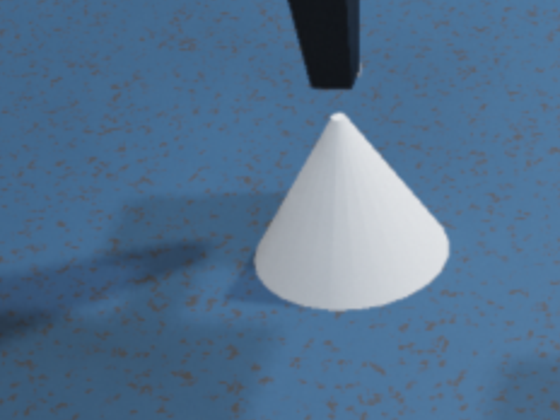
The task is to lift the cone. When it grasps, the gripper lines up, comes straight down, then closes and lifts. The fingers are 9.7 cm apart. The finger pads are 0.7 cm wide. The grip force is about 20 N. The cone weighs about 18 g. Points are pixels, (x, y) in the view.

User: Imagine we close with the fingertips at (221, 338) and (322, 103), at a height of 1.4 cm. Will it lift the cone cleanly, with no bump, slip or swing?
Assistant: No.
